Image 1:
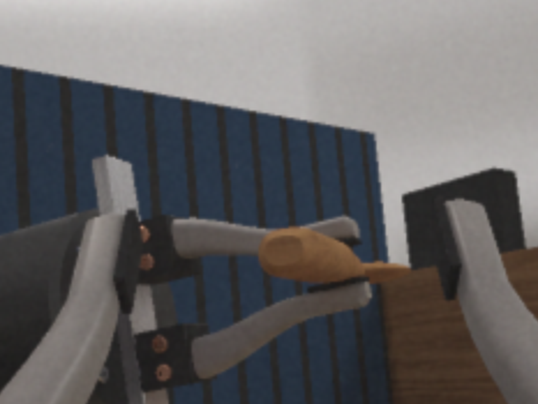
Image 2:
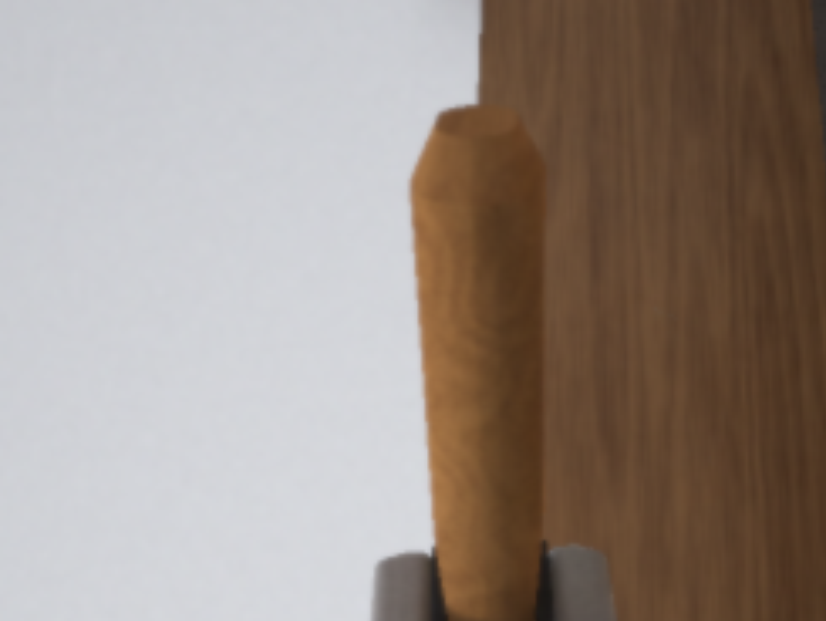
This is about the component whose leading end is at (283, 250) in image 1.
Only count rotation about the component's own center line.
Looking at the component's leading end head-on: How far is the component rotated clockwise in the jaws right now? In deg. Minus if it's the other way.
+5
